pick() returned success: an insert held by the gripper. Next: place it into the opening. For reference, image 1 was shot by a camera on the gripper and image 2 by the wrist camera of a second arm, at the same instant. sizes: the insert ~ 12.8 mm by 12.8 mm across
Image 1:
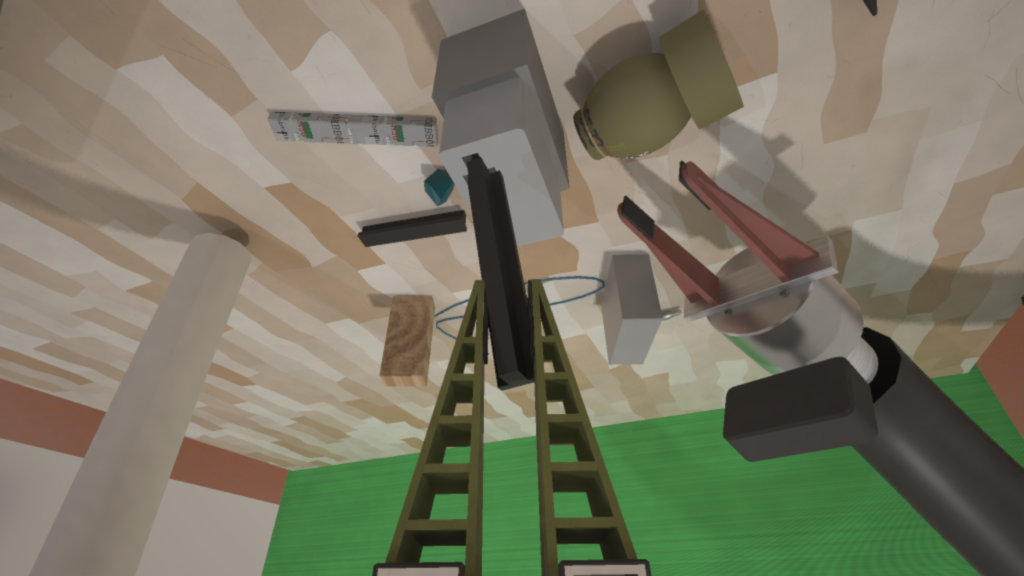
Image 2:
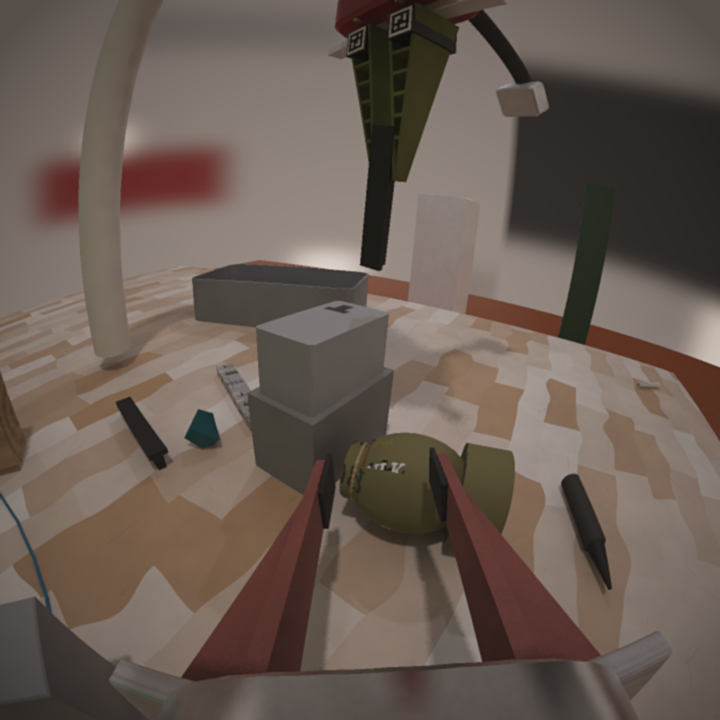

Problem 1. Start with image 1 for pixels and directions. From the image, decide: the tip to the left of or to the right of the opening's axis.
Right
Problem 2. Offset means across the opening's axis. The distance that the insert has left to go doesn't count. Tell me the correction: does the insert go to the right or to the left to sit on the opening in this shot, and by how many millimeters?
To the left, 1.6 millimeters
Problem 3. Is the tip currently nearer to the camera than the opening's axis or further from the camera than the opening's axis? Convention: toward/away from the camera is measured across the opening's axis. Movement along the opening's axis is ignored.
Nearer
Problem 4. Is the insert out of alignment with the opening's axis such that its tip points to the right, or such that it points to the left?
Left
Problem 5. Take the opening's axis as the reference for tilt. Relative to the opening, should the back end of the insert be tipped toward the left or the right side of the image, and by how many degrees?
Toward the left side, 9 degrees
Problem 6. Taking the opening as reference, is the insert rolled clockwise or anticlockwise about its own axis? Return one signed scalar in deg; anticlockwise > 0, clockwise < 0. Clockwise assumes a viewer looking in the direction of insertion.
0
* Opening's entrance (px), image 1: [476, 168]
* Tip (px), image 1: [480, 171]
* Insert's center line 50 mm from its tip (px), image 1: [500, 291]
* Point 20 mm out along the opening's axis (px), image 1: [474, 202]
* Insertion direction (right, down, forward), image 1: [0.00, -0.82, 0.58]
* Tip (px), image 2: [375, 265]
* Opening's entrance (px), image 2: [341, 308]
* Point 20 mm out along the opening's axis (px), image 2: [343, 273]
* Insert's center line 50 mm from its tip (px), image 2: [384, 178]
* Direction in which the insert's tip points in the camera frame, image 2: [-0.08, 0.81, 0.58]
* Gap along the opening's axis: 24.0 mm
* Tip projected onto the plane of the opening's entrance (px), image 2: [372, 306]
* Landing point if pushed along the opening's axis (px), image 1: [482, 129]
